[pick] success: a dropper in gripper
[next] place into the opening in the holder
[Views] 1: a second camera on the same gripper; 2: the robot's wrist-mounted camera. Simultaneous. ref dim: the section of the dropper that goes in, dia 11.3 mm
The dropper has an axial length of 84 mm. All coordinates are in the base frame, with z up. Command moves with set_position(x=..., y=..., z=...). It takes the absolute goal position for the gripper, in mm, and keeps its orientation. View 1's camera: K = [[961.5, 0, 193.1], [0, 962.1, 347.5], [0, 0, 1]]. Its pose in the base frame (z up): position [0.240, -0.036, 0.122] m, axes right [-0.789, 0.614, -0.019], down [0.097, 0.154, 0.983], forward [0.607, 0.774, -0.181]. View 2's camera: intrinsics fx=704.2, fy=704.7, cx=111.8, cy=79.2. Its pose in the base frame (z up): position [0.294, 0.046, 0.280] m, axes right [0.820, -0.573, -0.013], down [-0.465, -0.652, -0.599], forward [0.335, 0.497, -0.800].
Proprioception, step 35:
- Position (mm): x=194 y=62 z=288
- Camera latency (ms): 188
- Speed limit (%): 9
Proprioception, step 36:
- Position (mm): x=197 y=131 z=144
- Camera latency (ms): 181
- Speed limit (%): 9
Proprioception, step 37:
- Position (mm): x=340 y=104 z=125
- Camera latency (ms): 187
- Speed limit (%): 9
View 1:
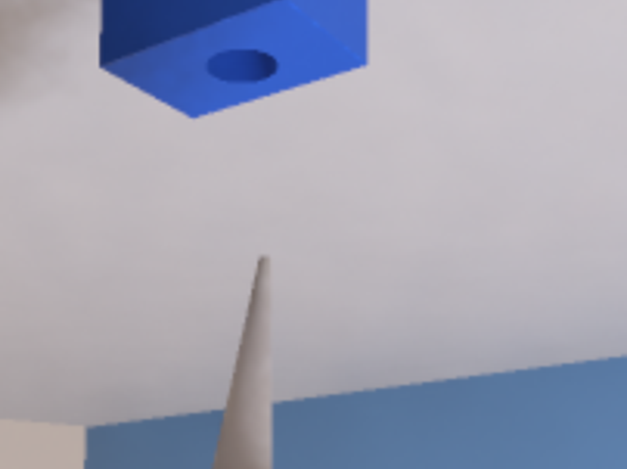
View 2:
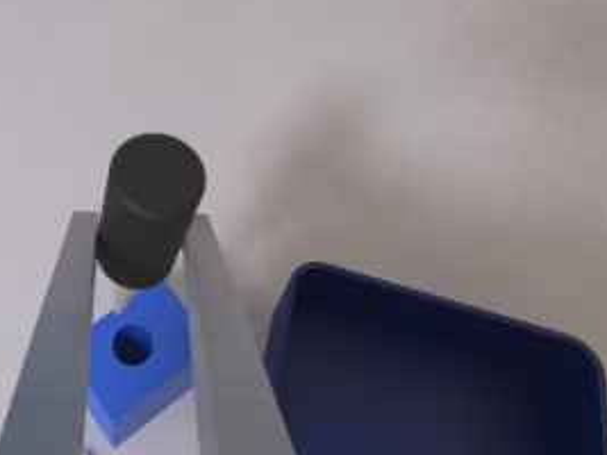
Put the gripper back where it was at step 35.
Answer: set_position(x=194, y=62, z=288)
